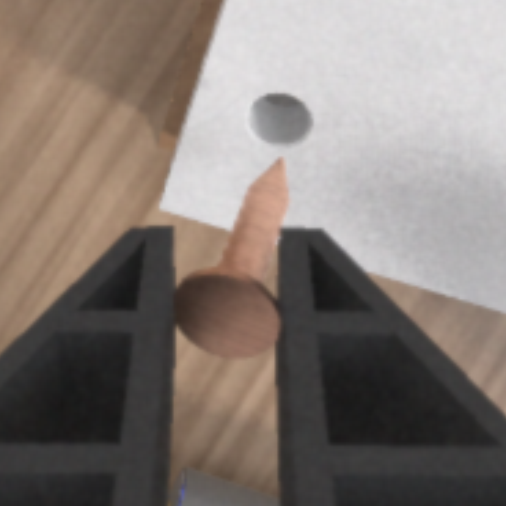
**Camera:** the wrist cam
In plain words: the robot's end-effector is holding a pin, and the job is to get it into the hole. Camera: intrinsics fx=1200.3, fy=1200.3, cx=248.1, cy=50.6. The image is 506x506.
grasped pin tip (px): (281, 159)
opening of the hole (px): (278, 120)
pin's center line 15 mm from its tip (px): (252, 241)
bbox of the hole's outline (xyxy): [247, 94, 309, 146]
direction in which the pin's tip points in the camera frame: [0.23, -0.50, 0.83]
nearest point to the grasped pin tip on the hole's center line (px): (272, 159)
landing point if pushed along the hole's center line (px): (287, 121)
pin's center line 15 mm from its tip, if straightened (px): (269, 243)
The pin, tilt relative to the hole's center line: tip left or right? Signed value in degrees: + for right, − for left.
7
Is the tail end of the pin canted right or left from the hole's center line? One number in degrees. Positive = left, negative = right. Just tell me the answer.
7
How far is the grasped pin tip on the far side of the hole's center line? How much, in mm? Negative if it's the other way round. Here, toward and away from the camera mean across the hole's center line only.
-0.2
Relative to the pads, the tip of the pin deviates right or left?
right
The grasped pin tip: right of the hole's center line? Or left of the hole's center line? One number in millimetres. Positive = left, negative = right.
-1.0
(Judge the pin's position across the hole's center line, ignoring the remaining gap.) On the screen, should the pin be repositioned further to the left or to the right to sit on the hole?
It should be repositioned further to the left.
